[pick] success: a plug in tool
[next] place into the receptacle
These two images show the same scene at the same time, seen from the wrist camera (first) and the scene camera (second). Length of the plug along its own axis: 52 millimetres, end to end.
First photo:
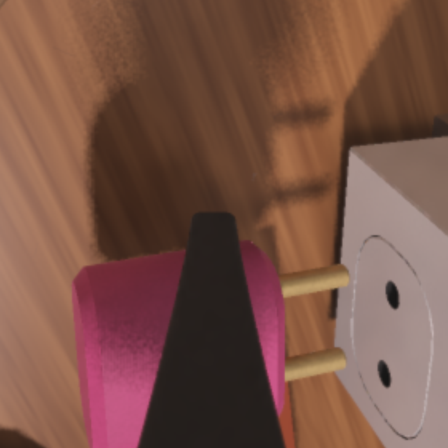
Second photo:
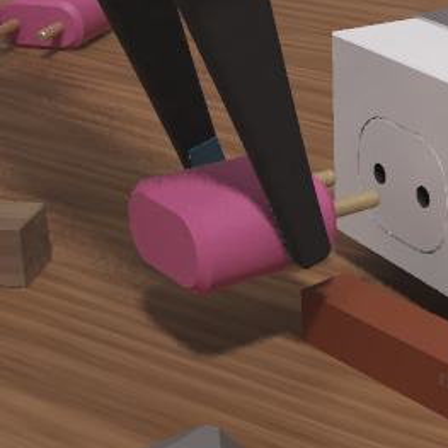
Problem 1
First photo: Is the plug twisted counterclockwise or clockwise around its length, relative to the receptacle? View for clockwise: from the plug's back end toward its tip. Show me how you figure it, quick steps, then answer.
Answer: Across its tip, its midline runs from [342, 366] to [346, 265]
Matched to the receptacle, that would run from [341, 365] to [347, 266]
So it's rolled about 2° counterclockwise
=> counterclockwise

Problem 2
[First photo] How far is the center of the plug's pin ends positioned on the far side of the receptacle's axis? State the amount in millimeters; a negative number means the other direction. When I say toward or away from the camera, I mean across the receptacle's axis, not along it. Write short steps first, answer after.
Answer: The first photo: tip at [344, 316], receptacle at [388, 335]
The second photo: tip at [353, 187], receptacle at [400, 185]
Let g be the gap along the axis, d the offset away from the first photo's camera, and s the offset downward in the first photo
s ≈ -4.9 mm
In the first photo it looks 7.6 mm out along the axis: 0.9 g + 0.43 d + 0.01 s = 7.6
In the second photo it looks -2.5 mm across the axis (down is positive): 0.98 d - 0.21 s = -2.5
Solving: g = 10.2 mm, d = -3.6 mm
=> -3.6

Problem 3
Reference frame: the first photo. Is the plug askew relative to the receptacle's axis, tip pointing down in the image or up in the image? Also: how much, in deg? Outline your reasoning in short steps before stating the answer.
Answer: Tip at [344, 316]
50 mm back along its center line: [93, 365]
If it were straight, that would be at [92, 359]
The difference has a component of 6.5 px down in the image
At about 5.75 px/mm, that's 6.5 / 5.75 = 1.1 mm
Its back end leans asin(1.1 / 50) = 1° that way, so its tip points up in the image
=> up, 1 deg
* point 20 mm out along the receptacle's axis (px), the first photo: [297, 351]
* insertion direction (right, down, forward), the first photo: [0.96, -0.08, 0.27]
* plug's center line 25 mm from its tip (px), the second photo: [266, 210]
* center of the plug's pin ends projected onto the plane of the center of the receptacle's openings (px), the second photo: [387, 178]
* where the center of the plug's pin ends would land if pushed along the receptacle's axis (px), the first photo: [390, 308]

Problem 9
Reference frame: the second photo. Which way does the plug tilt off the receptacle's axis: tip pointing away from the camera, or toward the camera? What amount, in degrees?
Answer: away, 1 deg
